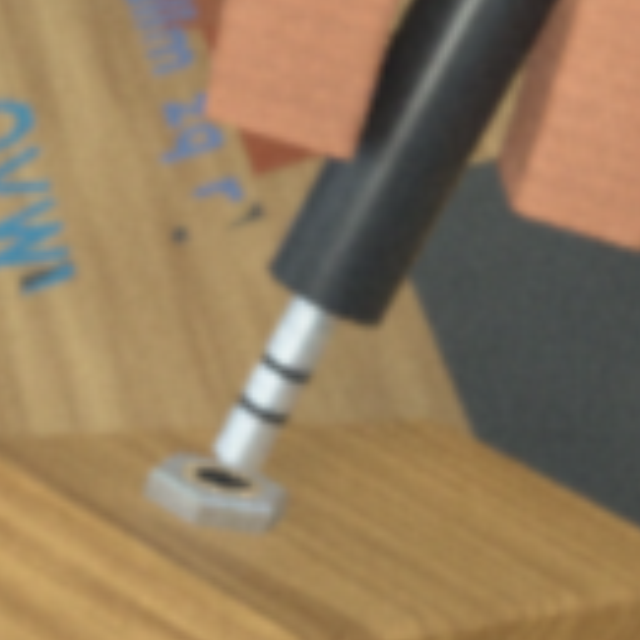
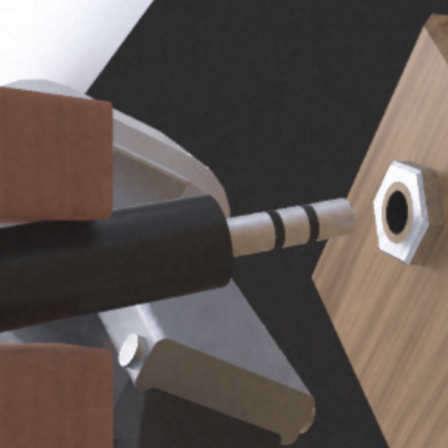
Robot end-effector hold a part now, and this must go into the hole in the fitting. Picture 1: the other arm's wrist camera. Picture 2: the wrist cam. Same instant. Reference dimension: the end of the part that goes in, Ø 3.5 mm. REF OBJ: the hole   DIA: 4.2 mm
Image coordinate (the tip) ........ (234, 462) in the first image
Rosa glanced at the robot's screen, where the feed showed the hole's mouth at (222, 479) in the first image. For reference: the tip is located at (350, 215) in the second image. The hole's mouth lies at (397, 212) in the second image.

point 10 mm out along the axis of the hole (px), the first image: (259, 353)
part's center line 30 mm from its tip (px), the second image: (36, 273)
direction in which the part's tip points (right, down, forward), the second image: [0.85, -0.19, 0.49]
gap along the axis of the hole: 2.8 mm
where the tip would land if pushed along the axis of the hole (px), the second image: (376, 216)
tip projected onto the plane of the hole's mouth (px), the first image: (223, 498)
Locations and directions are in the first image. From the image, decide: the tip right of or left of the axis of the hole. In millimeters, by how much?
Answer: right, 0.4 mm
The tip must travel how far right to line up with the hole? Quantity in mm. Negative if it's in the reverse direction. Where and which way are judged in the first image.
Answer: -0.4
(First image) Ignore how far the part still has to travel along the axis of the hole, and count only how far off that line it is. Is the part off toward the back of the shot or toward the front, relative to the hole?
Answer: Toward the front
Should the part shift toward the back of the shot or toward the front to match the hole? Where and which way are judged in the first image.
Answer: Toward the back
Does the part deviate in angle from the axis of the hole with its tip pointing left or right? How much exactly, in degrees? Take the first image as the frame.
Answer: left, 11 degrees
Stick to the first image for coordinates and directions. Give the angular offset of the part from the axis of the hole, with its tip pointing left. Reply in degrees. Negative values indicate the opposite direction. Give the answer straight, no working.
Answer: 11
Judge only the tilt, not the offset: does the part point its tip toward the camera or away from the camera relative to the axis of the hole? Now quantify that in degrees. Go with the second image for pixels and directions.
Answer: 0 degrees
